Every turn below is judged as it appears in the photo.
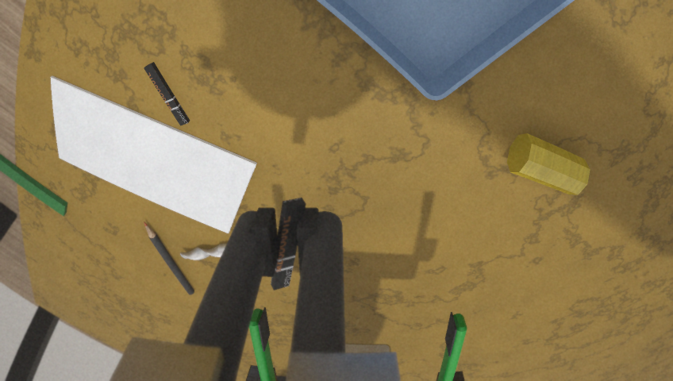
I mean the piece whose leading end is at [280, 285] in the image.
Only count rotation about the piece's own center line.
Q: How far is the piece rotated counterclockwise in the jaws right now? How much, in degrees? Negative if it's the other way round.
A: 29
